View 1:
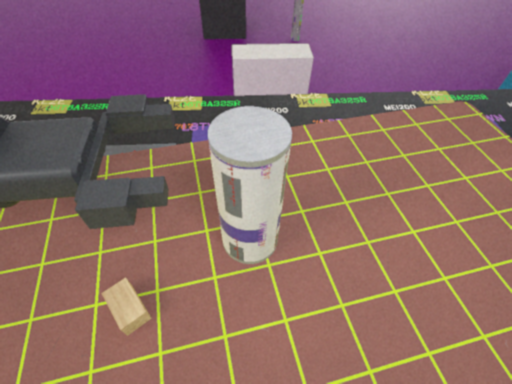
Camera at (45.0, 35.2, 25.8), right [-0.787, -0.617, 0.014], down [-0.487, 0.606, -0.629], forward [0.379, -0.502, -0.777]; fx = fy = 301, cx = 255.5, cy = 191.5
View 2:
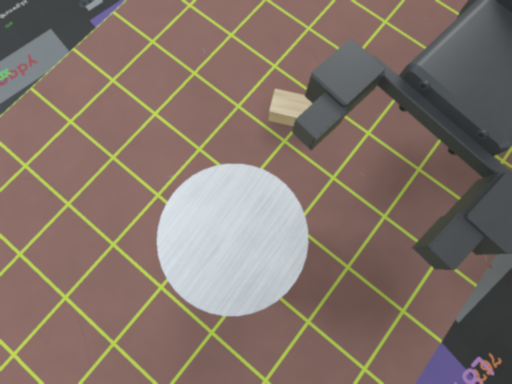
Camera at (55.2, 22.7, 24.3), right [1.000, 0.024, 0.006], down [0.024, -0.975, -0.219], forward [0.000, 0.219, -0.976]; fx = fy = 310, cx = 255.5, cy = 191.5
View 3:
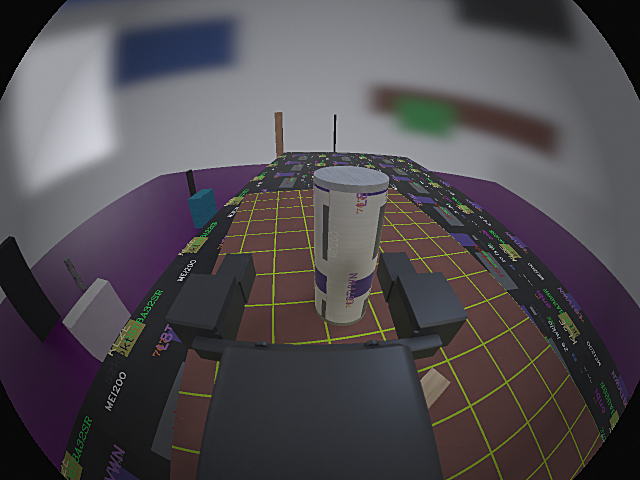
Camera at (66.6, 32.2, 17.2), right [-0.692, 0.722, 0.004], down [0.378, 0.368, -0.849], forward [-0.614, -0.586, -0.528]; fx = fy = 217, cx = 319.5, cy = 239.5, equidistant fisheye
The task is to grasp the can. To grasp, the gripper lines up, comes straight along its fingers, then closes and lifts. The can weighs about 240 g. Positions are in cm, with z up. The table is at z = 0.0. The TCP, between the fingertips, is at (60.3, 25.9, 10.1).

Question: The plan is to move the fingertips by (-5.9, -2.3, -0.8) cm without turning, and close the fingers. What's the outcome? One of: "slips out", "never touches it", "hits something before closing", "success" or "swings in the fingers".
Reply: success

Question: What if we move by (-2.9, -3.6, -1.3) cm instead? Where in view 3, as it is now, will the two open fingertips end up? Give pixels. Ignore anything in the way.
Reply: (264, 239) and (354, 238)

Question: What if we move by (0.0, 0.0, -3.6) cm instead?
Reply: (264, 307) and (368, 306)

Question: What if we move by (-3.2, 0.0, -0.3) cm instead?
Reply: (298, 245) and (402, 244)

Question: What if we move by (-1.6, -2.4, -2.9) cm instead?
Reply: (262, 270) and (355, 270)
